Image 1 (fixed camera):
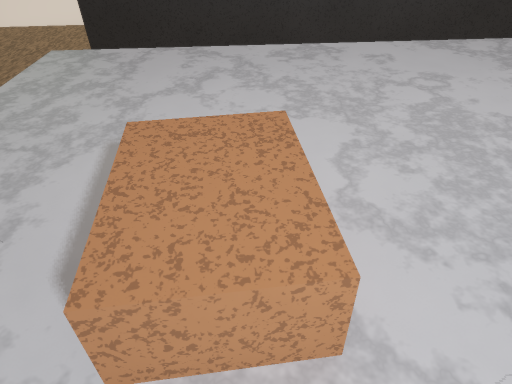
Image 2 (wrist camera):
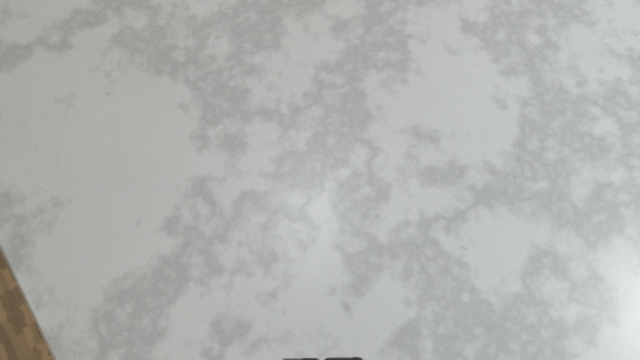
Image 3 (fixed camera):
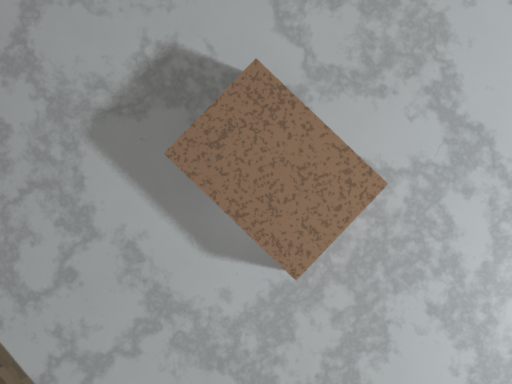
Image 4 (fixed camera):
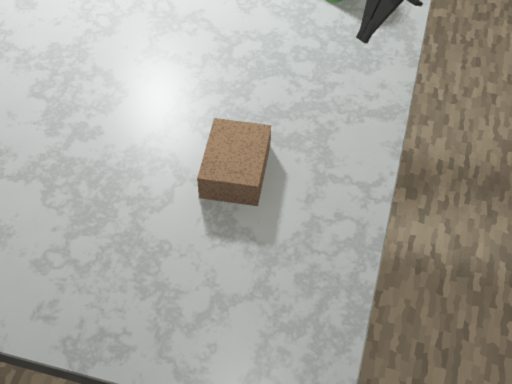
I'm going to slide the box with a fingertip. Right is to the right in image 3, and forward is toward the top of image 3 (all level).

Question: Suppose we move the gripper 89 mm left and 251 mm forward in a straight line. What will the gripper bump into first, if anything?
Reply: Nothing
